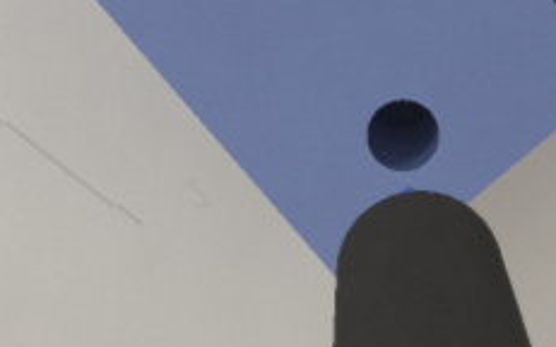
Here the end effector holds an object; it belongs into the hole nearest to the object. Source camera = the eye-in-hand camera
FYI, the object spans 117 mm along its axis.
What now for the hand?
It's lined up and straight, so slide it straight in.

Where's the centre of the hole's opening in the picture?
(403, 135)

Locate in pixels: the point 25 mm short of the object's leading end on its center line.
(415, 241)

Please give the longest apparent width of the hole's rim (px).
73 px

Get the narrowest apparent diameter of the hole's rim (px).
72 px

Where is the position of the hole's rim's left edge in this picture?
(366, 135)

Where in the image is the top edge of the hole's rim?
(403, 99)

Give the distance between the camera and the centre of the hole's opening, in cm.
26.7 cm

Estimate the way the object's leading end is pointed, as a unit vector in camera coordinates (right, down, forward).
[0.00, -0.17, 0.98]

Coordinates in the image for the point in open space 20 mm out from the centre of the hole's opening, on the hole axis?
(405, 161)

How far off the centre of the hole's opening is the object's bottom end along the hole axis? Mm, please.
Hard to tell from nearly end-on: roughly 39 to 67 mm. A side view would settle it.

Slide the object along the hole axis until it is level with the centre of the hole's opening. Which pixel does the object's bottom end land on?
(402, 133)

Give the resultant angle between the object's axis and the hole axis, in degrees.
0 degrees
